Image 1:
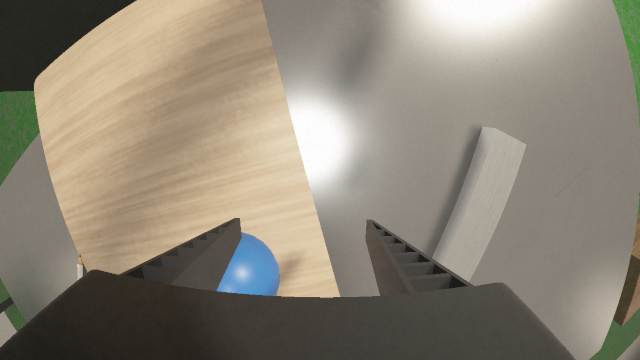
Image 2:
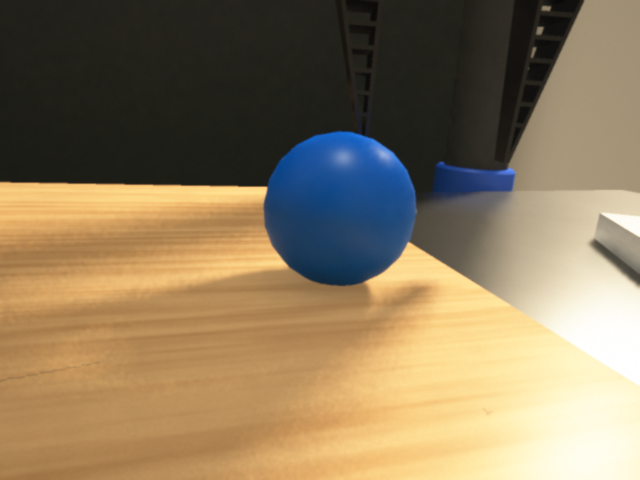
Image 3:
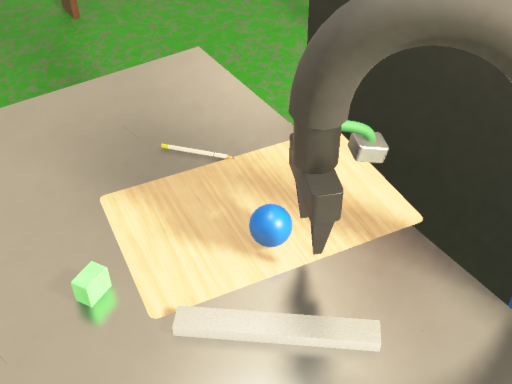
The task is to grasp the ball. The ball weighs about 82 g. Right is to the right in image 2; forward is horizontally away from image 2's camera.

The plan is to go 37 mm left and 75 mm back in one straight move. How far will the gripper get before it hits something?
About 19 mm
